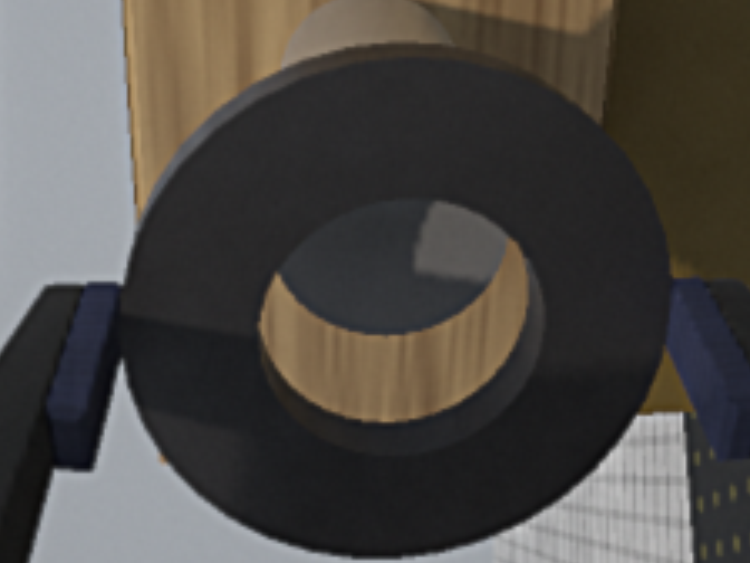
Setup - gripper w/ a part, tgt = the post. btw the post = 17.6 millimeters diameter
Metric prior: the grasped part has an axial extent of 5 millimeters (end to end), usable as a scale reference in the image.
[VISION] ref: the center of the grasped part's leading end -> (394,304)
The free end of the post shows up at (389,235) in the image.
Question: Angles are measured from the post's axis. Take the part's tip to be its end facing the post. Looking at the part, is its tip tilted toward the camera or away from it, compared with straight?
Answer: away
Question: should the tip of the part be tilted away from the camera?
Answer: no
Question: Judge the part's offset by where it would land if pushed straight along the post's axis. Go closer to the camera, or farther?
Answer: Closer.
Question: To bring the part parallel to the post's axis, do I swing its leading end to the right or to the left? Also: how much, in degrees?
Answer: right, 5 deg
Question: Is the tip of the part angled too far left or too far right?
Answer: Too far left
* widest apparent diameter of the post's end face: 240 px
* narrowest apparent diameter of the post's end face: 208 px
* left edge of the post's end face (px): (270,249)
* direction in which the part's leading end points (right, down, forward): [-0.07, -0.25, 0.97]
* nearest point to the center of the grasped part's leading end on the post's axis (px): (396,291)
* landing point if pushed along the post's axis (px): (388,248)
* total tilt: 8 deg
